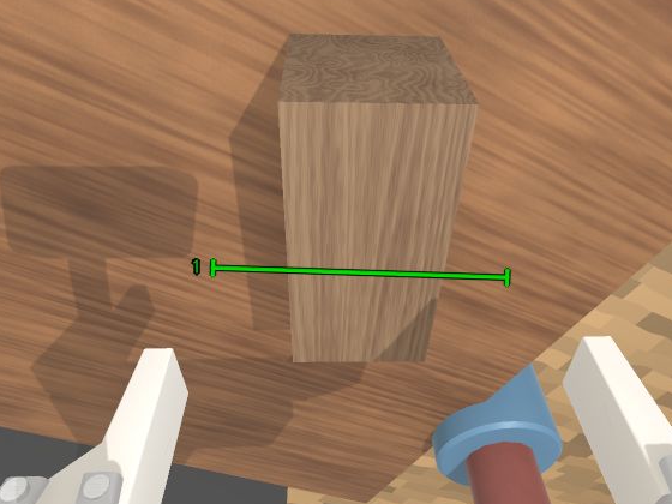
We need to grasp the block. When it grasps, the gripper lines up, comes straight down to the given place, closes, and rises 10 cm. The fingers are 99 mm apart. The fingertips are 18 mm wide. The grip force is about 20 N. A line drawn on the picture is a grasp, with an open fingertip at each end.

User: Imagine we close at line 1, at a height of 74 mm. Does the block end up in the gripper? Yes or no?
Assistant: No
